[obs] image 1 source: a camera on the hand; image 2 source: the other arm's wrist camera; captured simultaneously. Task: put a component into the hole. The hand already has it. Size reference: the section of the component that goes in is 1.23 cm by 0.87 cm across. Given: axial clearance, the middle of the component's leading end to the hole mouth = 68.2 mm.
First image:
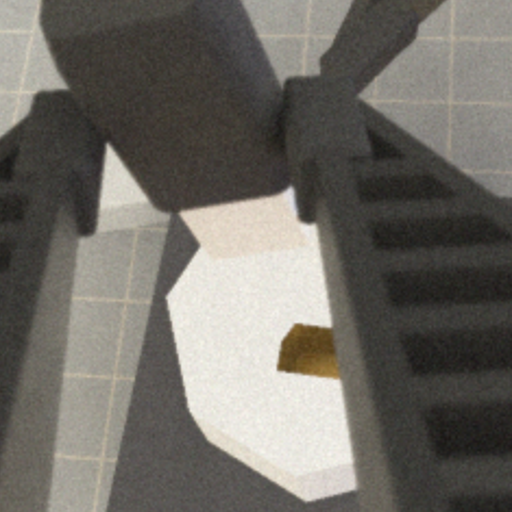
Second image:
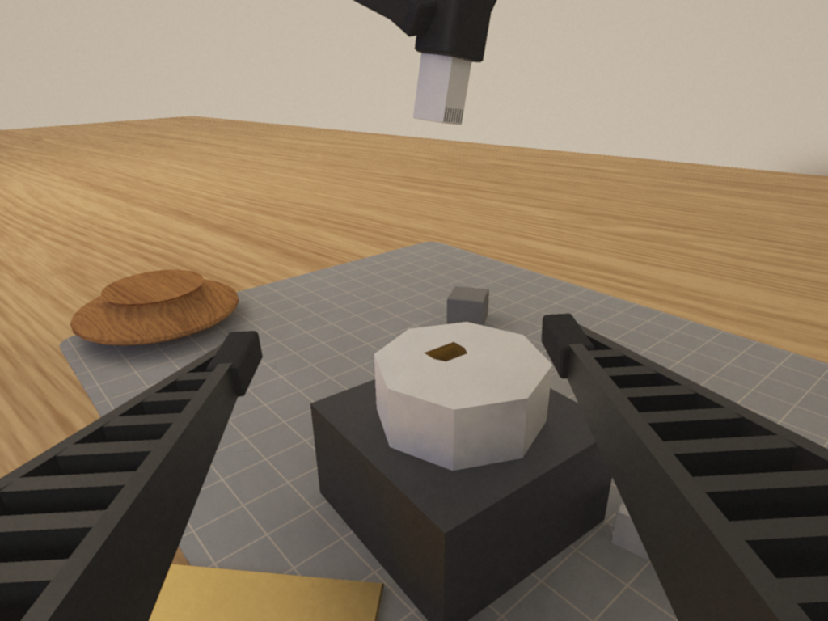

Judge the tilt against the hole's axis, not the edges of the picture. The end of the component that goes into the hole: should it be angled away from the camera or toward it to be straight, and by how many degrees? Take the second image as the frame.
Away from the camera, 3°
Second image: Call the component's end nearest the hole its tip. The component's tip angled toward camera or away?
toward
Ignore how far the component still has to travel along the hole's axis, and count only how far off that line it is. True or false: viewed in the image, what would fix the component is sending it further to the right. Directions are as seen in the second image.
True
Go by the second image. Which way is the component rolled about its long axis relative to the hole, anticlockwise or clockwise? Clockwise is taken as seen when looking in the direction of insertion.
Anticlockwise
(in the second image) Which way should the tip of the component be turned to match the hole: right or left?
Right
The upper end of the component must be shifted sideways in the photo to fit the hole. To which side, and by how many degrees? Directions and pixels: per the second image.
Left, 8°
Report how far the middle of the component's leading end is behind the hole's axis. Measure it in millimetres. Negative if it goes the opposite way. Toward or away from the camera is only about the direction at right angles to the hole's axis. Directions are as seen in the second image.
+4.3
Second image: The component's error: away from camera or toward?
Away from the camera.
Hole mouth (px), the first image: (316,350)
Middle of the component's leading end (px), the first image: (260,222)
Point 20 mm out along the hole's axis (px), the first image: (305,312)
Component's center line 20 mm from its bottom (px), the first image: (212,140)
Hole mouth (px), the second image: (447,352)
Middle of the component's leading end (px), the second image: (439,122)
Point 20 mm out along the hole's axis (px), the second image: (448,293)
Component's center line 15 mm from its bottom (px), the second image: (448,61)
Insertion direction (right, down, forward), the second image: [0.01, 0.91, 0.42]
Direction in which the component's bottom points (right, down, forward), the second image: [-0.14, 0.92, 0.38]
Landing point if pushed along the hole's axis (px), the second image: (437,345)
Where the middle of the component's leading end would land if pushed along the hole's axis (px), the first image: (309,381)
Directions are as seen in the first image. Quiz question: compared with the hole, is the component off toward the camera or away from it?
Toward it
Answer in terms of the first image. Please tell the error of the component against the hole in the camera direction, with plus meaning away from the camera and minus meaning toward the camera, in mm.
-4.7 mm
